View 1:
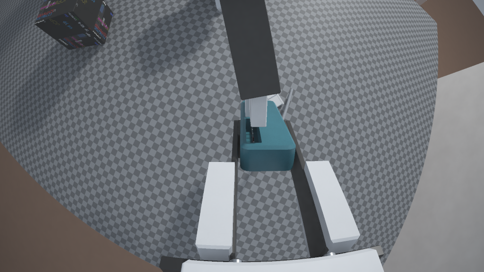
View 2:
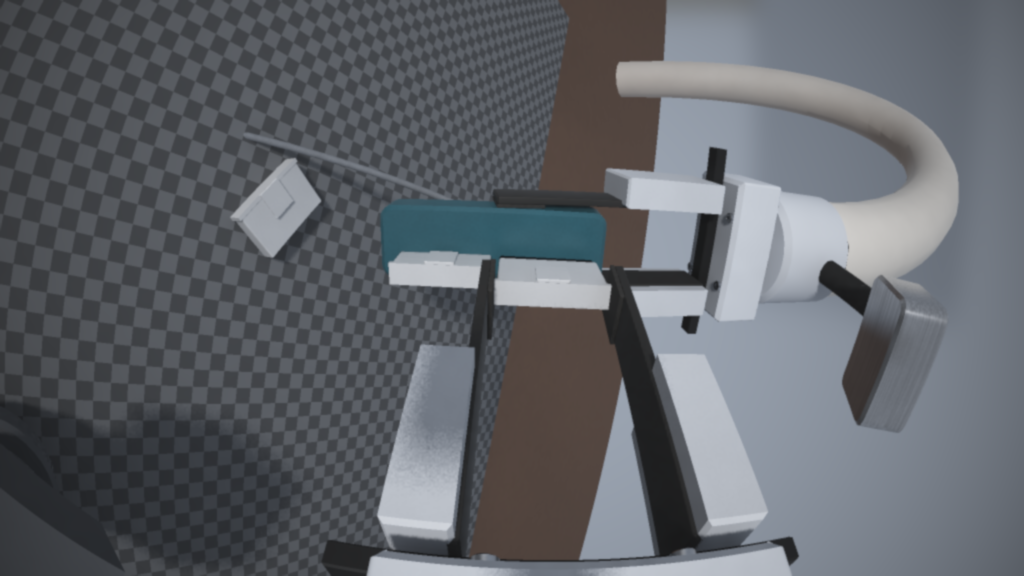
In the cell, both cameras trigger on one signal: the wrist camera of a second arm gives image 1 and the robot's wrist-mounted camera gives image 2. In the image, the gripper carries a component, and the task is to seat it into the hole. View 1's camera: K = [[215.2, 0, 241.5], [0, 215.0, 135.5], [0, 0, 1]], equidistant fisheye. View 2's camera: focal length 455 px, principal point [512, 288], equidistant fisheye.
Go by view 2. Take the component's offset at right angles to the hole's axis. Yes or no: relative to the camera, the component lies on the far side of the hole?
No
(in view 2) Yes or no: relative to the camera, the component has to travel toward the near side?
No
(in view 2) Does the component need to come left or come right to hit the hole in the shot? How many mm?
Left, 1 mm
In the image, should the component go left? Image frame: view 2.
Yes
